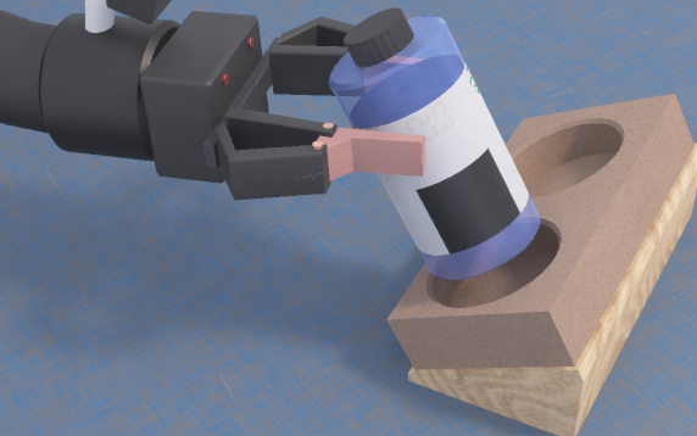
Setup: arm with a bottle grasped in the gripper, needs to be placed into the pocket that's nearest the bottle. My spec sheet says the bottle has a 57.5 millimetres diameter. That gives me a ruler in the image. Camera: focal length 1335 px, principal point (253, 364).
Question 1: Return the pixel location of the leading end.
(485, 244)
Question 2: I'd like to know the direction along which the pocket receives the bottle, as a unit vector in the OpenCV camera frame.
[0.47, 0.74, 0.48]
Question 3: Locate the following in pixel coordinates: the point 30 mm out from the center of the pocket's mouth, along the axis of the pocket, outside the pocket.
(468, 211)
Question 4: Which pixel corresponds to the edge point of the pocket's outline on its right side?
(554, 230)
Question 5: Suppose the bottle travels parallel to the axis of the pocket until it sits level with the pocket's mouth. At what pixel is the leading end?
(490, 256)
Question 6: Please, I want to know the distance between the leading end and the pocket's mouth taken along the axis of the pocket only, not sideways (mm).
7.2
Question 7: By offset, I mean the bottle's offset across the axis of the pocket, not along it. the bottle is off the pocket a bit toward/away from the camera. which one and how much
away, 5.0 mm
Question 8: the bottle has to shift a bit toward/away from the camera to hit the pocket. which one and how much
toward, 5.0 mm
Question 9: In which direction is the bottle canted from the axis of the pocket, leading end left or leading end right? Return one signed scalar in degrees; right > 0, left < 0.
1
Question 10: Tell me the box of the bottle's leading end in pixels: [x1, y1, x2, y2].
[434, 211, 537, 279]
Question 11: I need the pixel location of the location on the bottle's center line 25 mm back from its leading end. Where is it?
(463, 202)
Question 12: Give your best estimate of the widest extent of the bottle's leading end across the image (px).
113
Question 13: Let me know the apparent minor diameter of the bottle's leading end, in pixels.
51
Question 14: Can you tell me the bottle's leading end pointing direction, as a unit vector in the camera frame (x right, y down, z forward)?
[0.48, 0.75, 0.45]
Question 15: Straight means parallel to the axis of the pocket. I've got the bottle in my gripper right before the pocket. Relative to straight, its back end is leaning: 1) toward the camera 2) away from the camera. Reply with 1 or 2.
2
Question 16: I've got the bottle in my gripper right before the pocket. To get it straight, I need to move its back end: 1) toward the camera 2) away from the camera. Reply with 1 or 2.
1
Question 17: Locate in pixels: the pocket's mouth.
(492, 261)
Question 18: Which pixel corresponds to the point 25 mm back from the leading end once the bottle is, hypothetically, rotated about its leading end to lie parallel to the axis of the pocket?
(464, 203)
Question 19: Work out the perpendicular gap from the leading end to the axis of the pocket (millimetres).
5.0
